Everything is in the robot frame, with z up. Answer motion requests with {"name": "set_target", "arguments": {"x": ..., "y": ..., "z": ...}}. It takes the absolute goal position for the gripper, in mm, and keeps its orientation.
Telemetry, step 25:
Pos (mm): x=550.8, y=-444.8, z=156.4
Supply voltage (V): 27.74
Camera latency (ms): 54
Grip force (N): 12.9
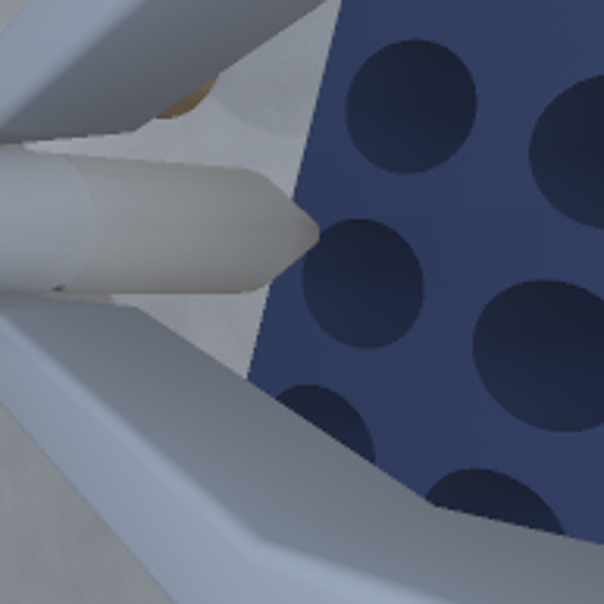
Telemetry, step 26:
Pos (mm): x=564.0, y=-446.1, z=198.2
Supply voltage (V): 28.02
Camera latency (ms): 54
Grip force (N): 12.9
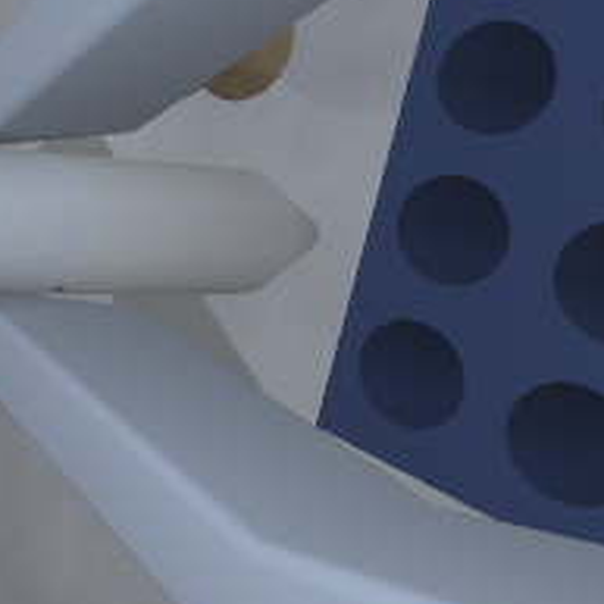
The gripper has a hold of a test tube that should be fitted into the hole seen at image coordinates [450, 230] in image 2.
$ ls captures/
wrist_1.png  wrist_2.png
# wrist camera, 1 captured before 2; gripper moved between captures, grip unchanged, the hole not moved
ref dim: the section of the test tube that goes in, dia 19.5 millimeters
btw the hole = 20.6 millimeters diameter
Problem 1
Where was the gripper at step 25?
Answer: x=550.8, y=-444.8, z=156.4

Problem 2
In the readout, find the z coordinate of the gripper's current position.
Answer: 198.2

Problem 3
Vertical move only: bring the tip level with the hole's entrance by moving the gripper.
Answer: {"name": "set_target", "arguments": {"x": 564.0, "y": -446.1, "z": 153.2}}
